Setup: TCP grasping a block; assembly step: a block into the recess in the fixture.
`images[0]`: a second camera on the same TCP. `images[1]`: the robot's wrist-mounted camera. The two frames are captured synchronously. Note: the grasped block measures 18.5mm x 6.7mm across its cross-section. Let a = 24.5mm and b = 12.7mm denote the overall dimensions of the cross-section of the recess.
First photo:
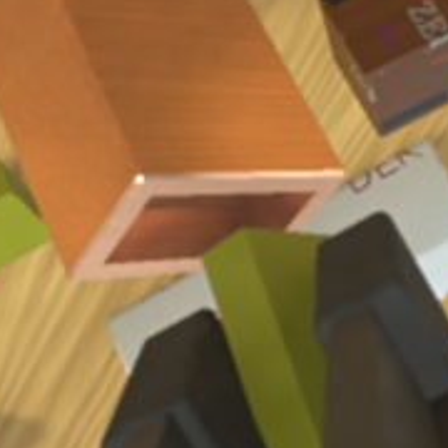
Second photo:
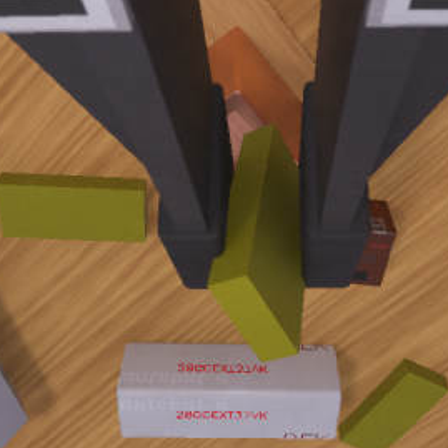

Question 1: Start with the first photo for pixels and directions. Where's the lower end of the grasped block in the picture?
[277, 246]

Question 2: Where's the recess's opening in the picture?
[213, 226]

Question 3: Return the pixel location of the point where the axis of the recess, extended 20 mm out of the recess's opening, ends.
[283, 369]

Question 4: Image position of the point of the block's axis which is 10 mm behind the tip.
[307, 328]

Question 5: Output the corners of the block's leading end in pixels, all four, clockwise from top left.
[200, 256], [242, 227], [349, 236], [308, 262]

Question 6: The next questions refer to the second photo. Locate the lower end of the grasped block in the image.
[279, 164]

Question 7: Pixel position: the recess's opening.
[247, 166]

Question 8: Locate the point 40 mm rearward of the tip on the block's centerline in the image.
[256, 310]

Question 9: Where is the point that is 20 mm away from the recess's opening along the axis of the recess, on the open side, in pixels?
[248, 218]

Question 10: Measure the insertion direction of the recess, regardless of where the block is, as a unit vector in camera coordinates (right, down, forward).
[-0.02, -0.53, 0.85]

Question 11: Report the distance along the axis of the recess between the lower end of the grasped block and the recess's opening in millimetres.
9.2 mm

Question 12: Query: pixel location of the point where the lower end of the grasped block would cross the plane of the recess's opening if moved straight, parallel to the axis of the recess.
[277, 143]

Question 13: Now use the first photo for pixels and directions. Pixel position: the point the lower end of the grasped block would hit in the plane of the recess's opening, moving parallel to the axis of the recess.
[243, 181]

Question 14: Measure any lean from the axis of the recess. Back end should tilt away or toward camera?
toward

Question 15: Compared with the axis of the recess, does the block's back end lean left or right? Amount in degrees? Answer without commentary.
Left, 7°

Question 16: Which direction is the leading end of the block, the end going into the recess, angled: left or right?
right

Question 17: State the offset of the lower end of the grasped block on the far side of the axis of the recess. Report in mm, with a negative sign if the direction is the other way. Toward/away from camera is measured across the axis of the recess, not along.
-6.6

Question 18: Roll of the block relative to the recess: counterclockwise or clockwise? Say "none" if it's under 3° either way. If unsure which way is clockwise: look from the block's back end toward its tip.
Clockwise

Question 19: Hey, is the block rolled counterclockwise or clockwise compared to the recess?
Clockwise

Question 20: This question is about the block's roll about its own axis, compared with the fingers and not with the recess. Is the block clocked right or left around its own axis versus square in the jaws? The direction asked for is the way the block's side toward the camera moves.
Left

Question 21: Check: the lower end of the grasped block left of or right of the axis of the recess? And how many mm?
Right, 5.6 mm

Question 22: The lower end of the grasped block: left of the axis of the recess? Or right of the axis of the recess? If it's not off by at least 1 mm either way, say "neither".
Right

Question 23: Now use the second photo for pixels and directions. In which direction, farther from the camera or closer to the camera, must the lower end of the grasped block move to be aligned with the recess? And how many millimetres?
Farther, 5.4 mm

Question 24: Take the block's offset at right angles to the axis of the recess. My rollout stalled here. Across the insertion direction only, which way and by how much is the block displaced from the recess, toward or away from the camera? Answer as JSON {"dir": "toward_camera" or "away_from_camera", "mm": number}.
{"dir": "toward_camera", "mm": 5.4}
